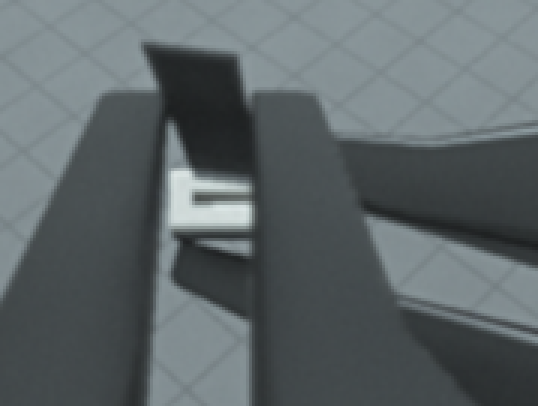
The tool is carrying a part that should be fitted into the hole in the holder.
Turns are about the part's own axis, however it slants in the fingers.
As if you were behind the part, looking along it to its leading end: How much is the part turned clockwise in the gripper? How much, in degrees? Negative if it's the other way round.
9

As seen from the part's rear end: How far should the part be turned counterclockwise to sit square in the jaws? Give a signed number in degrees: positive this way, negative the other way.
9
